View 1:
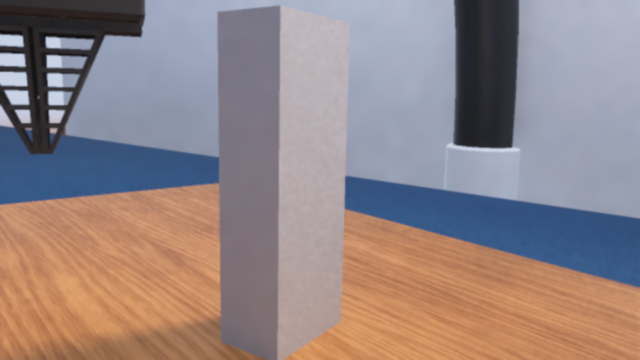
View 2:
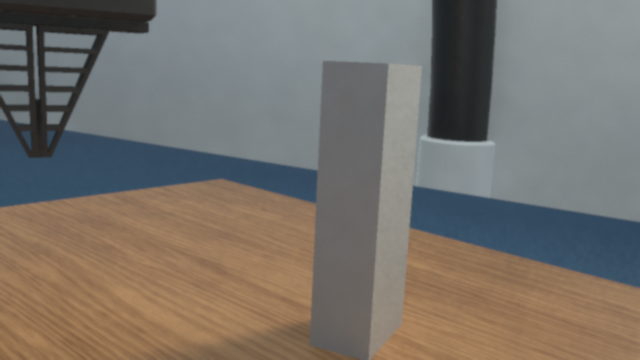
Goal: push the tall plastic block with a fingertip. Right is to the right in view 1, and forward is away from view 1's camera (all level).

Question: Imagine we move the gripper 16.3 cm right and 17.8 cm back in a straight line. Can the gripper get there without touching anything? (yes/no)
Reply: no
